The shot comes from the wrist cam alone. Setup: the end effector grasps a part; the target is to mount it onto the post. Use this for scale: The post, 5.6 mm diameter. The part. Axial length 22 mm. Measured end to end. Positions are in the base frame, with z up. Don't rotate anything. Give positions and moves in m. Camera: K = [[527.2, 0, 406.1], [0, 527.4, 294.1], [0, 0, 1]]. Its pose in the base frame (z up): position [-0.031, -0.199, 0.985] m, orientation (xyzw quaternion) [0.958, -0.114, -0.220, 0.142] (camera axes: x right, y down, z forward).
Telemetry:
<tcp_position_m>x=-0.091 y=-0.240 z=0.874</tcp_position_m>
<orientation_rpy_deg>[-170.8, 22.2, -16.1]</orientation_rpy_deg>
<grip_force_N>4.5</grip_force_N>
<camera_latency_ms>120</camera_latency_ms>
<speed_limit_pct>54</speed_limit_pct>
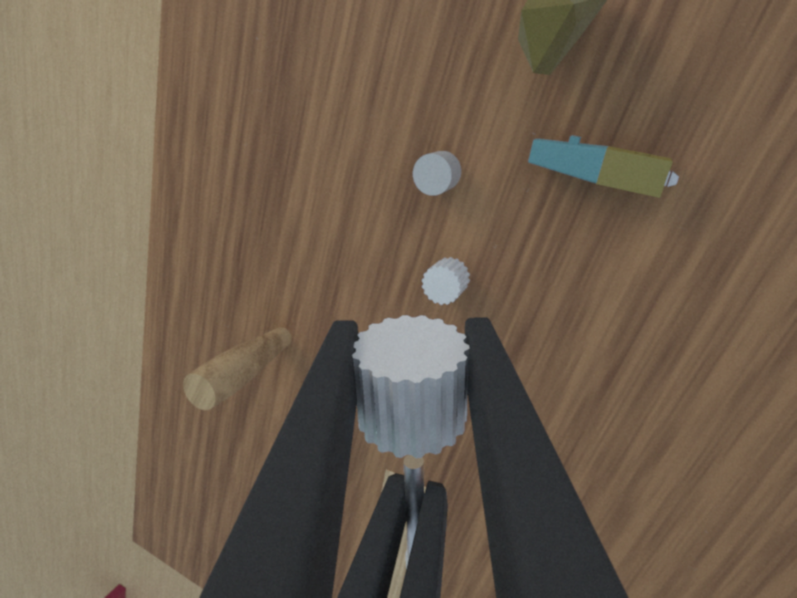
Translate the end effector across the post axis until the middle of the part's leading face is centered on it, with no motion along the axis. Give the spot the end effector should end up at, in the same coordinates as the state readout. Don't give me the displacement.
x=-0.093 y=-0.238 z=0.868
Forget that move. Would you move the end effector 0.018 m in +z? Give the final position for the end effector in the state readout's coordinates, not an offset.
x=-0.091 y=-0.240 z=0.892
